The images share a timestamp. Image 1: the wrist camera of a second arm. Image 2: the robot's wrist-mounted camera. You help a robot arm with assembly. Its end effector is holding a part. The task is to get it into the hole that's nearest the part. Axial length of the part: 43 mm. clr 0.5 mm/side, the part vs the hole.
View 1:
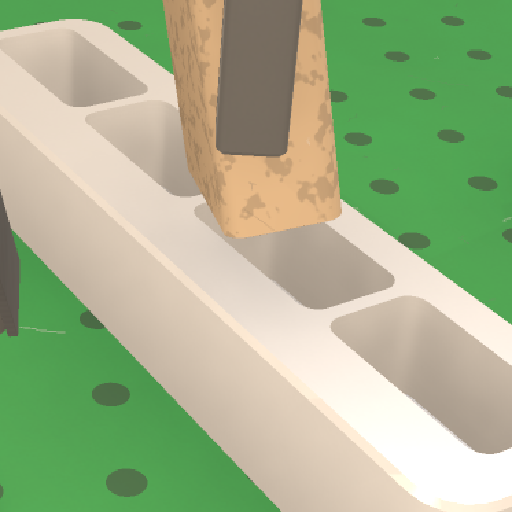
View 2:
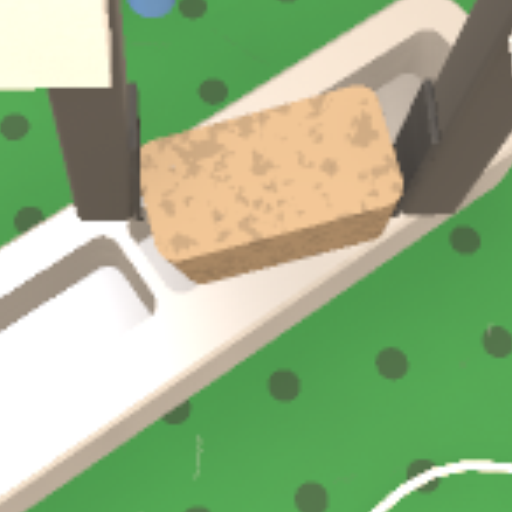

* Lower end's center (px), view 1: (260, 188)
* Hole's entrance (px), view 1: (291, 244)
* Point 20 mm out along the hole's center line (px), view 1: (300, 156)
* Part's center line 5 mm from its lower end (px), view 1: (257, 164)
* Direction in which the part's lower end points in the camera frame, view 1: [0.14, 0.90, 0.42]
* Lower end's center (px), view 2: (275, 212)
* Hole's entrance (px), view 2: (227, 207)
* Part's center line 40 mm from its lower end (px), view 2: (267, 176)
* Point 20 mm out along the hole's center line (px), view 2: (232, 174)
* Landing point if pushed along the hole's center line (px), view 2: (268, 239)
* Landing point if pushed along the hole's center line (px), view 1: (253, 265)

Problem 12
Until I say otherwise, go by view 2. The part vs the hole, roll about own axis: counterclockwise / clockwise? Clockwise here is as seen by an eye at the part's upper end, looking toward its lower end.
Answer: Clockwise

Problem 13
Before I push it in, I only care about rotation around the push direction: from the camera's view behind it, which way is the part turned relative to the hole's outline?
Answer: Clockwise

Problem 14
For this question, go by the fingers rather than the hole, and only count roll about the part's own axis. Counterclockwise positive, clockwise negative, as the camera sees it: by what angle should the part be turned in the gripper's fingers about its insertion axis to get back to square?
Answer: -12.8°

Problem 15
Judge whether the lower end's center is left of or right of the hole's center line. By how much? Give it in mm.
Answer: Right, 10 mm

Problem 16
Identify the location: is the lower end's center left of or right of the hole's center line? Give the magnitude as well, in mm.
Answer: Right, 10 mm

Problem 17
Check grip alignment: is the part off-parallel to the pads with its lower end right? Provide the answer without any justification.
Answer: Yes

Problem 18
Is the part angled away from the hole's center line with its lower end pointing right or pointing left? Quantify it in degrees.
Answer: Right, 5.1°

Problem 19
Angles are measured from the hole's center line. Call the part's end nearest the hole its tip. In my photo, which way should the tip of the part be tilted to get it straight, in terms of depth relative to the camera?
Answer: Toward the camera

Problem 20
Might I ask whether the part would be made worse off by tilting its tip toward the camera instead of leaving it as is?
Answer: No

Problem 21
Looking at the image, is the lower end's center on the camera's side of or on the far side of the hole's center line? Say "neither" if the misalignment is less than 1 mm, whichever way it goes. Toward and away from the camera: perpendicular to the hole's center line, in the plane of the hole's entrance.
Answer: Camera's side

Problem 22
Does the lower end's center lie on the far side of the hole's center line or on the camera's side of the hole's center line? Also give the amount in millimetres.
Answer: Camera's side, 6 mm
